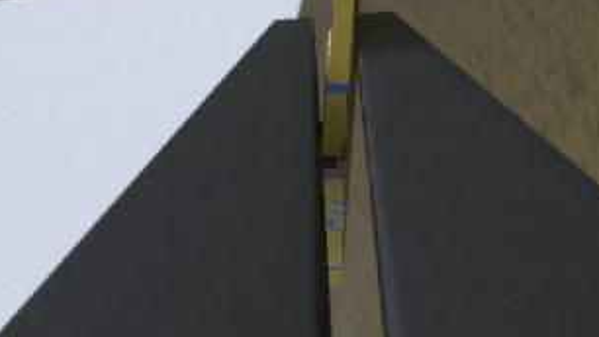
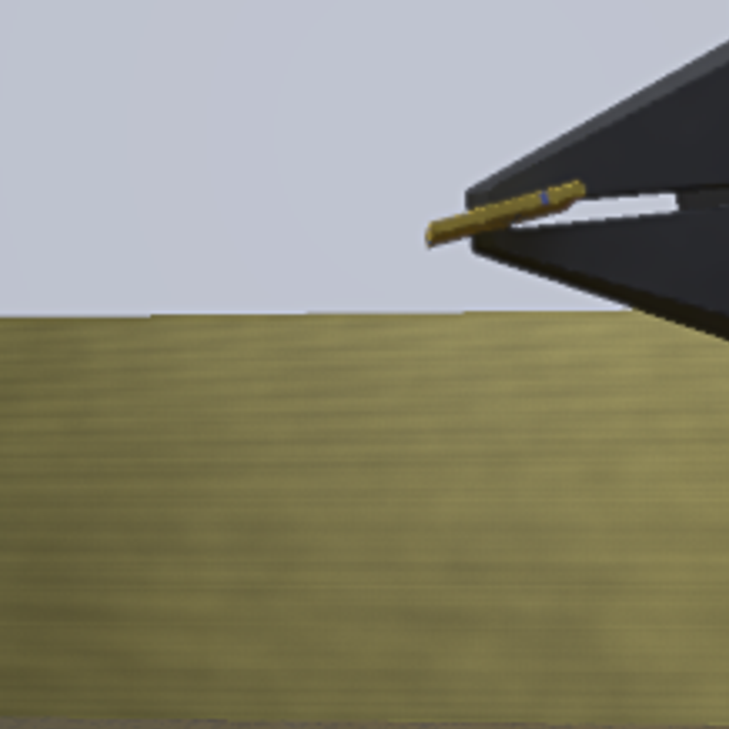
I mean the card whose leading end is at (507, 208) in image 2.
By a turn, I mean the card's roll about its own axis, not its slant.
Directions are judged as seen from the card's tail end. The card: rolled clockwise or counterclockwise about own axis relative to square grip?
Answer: Clockwise
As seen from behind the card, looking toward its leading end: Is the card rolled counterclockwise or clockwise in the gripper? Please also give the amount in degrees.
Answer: Clockwise, 8.1 degrees
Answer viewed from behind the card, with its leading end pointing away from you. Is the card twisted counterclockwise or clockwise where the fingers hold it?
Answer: Clockwise
